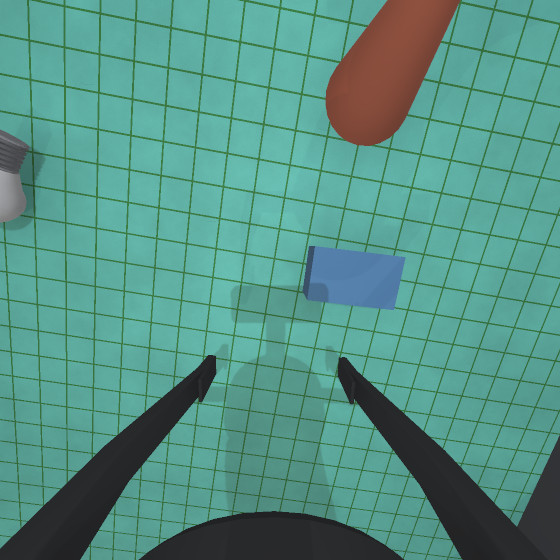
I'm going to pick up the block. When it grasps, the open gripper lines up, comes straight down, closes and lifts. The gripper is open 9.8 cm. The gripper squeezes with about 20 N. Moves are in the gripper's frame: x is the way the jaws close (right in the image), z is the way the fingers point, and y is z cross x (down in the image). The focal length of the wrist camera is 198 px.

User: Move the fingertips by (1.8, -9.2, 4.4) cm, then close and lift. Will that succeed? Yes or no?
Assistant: No

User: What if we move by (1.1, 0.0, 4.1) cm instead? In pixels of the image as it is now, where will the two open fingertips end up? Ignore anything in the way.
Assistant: (239, 340) and (336, 342)

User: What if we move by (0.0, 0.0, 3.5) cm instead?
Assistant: (227, 343) and (327, 344)

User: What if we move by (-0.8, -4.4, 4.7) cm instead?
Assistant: (221, 296) and (319, 298)
